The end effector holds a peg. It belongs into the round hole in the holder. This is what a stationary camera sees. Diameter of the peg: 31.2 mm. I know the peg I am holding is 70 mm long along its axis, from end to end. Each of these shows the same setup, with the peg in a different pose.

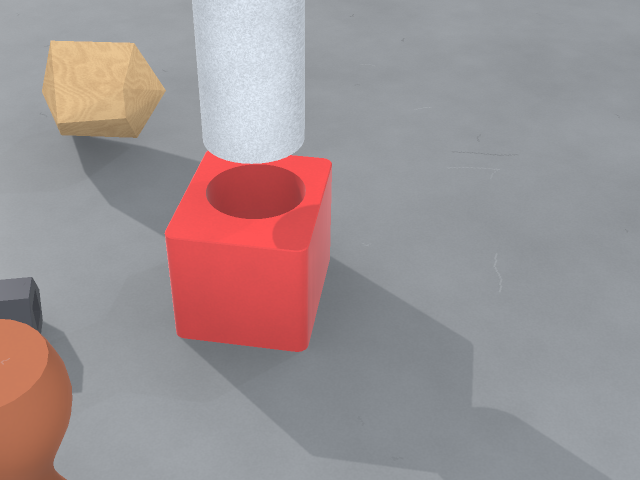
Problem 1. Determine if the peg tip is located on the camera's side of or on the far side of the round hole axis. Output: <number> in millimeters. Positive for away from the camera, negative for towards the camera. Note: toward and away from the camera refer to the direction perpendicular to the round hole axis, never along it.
0.0
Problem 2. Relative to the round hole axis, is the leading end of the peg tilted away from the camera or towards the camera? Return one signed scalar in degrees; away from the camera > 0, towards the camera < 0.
0.0
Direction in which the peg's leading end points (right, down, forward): [-0.01, 0.80, 0.60]

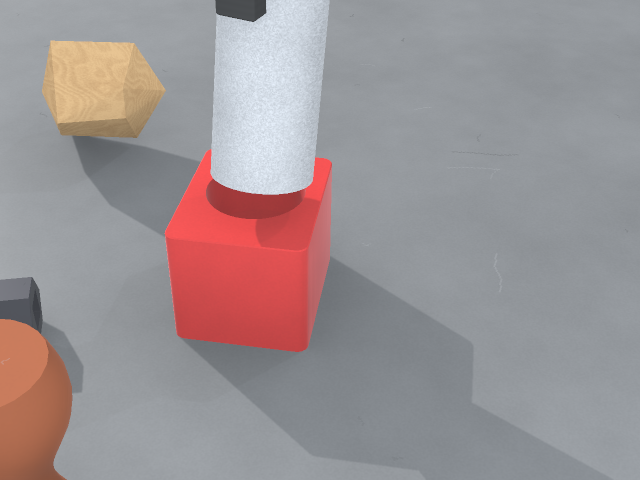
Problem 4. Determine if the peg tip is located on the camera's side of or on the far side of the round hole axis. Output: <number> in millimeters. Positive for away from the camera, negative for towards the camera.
-8.9
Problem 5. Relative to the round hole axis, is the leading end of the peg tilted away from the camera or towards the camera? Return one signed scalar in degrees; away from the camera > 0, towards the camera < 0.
-10.6
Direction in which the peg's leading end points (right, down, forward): [-0.09, 0.90, 0.43]
